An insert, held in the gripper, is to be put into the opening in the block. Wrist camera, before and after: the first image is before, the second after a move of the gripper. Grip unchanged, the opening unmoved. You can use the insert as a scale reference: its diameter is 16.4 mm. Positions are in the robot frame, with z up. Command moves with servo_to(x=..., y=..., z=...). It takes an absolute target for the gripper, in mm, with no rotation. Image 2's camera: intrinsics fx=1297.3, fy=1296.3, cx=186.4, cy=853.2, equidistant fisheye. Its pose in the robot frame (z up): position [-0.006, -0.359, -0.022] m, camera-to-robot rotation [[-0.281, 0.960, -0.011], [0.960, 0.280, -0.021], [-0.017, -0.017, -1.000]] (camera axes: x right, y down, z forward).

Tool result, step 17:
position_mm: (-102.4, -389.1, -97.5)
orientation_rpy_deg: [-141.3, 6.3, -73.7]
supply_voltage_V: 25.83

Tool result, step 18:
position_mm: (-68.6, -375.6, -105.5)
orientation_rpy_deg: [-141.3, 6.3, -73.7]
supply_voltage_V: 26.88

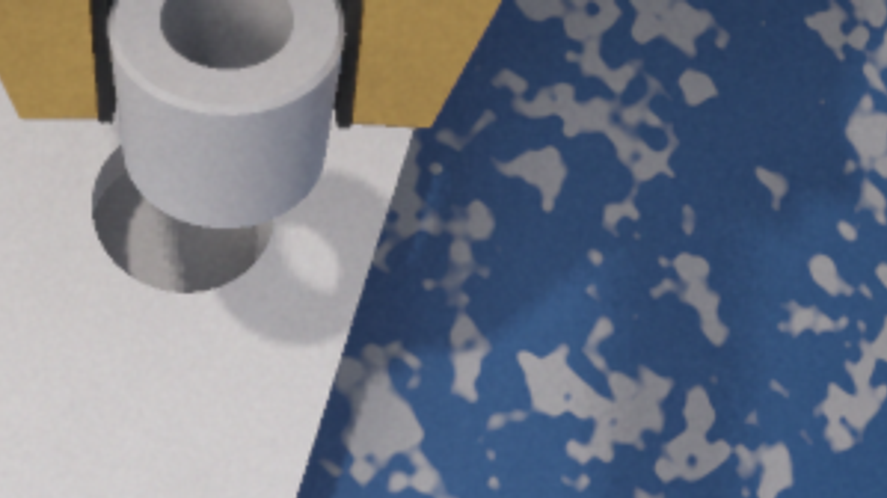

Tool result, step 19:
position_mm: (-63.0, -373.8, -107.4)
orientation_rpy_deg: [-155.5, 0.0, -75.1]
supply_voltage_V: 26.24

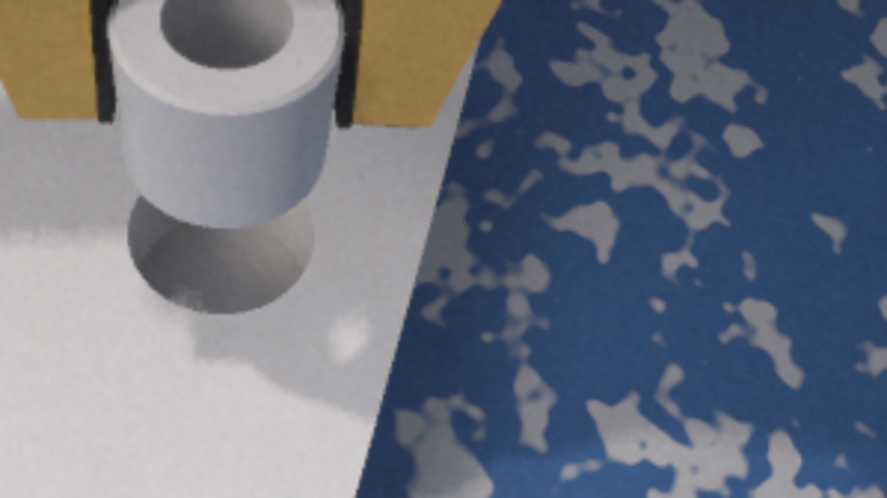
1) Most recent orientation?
[-155.5, 0.0, -75.1]
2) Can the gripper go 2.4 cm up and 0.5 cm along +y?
servo_to(x=-63.0, y=-368.8, z=-83.4)
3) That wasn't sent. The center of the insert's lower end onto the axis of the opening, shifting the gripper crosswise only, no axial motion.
servo_to(x=-69.9, y=-375.9, z=-107.4)
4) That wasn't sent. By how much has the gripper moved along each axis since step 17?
(39.4, 15.3, -9.9)
